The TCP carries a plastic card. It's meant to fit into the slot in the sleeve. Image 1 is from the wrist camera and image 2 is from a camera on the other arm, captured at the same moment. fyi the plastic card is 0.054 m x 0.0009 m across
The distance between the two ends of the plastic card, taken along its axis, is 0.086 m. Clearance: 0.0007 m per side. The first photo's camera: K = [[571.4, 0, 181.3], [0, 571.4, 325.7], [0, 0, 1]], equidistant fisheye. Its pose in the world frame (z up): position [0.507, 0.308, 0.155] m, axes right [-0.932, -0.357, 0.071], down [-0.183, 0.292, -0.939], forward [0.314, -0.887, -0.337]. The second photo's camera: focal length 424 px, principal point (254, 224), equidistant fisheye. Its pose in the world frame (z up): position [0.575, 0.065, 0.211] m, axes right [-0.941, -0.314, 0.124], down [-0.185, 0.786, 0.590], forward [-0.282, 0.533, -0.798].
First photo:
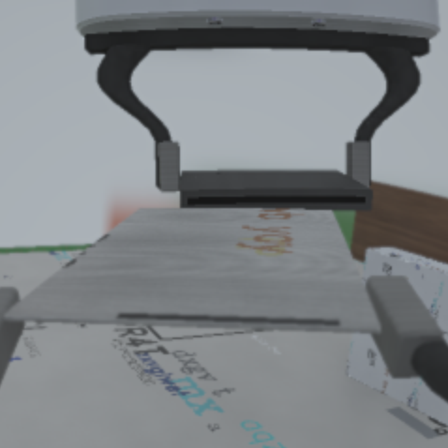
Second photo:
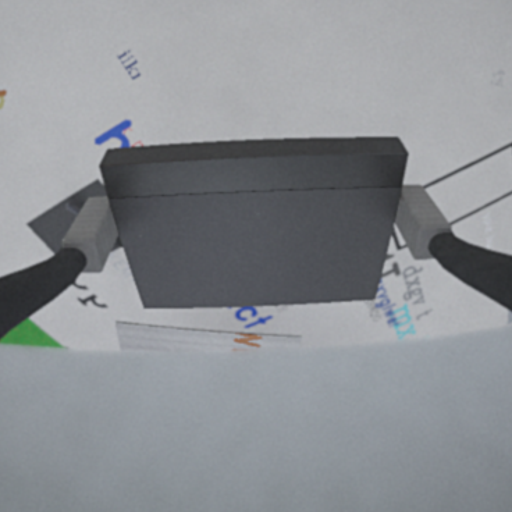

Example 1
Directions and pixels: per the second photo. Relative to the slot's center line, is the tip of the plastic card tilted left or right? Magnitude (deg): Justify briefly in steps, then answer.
Tip at (208, 330)
10 mm back along its center line: (207, 349)
If it were straight, that would be at (212, 349)
The difference has a component of 5.5 px left
At about 3.31 px/mm, that's 5.5 / 3.31 = 1.7 mm
Its back end leans asin(1.7 / 10) = 10° that way, so its tip points right
=> Right, 10 deg
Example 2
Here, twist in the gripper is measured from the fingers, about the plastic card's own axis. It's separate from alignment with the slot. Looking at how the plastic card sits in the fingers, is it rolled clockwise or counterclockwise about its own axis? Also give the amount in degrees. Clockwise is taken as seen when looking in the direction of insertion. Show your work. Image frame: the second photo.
Across its tip, its midline runs from (120, 321) to (297, 335)
Square in the fingers, that would run from (120, 321) to (297, 336)
So it's rolled about 0°
=> 0 deg
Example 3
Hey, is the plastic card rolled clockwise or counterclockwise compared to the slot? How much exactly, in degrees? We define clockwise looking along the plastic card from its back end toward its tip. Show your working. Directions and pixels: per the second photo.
Across its tip, its midline runs from (120, 321) to (297, 335)
Matched to the slot, that would run from (119, 322) to (297, 335)
So it's rolled about 0°
=> 0 deg
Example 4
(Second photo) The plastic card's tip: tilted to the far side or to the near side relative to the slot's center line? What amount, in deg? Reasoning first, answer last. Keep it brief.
Tip at (208, 330)
10 mm back along its center line: (207, 349)
If it were straight, that would be at (212, 349)
The difference has a component of 0.2 px to the near side
At about 2.74 px/mm, that's 0.2 / 2.74 = 0.1 mm
Its back end leans asin(0.1 / 10) = 1° that way, so its tip points to the far side
=> Far side, 1 deg
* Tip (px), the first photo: (234, 209)
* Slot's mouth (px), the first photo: (278, 199)
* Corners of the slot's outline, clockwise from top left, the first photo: (187, 197), (365, 196), (365, 203), (187, 204)
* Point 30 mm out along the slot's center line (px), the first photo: (296, 221)
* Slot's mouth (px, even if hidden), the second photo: (259, 296)
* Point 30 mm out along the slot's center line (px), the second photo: (261, 357)
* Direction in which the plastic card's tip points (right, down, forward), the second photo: [0.13, -0.77, -0.62]
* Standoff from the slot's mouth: 14.5 mm
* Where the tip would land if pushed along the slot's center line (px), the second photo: (202, 298)
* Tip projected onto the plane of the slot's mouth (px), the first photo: (230, 200)
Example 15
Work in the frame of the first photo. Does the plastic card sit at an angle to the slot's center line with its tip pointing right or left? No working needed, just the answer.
Right
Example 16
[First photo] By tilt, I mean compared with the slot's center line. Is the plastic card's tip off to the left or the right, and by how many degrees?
The right, 10°
